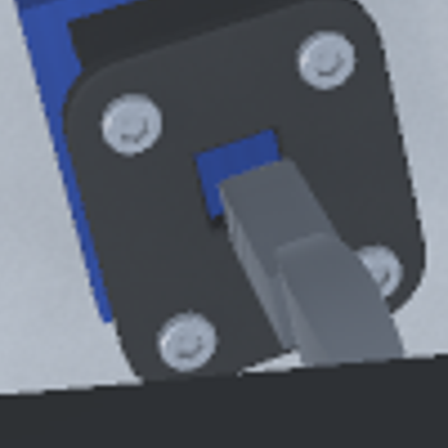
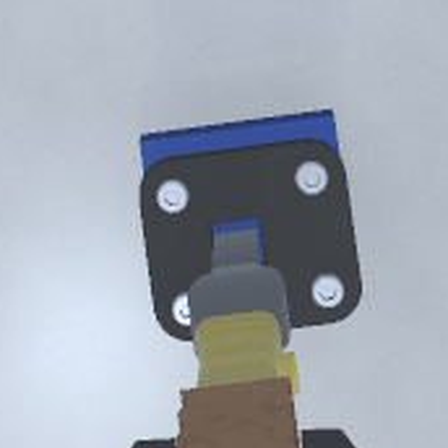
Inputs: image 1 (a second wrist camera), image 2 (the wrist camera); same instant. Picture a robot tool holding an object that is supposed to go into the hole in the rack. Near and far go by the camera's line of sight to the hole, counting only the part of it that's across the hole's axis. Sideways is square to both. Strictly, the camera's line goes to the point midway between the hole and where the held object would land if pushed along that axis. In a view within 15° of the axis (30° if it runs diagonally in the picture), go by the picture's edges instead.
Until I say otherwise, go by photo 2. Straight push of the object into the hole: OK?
Yes. It's lined up and straight, so guide it straight in.
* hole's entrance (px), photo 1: (246, 180)
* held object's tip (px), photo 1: (255, 191)
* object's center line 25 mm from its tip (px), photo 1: (337, 337)
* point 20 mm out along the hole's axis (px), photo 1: (307, 291)
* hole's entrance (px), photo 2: (238, 245)
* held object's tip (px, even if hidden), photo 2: (237, 248)
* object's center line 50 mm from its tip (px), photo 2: (240, 376)
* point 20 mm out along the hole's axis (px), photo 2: (238, 287)
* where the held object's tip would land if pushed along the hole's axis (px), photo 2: (237, 244)
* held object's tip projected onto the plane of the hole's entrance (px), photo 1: (248, 179)
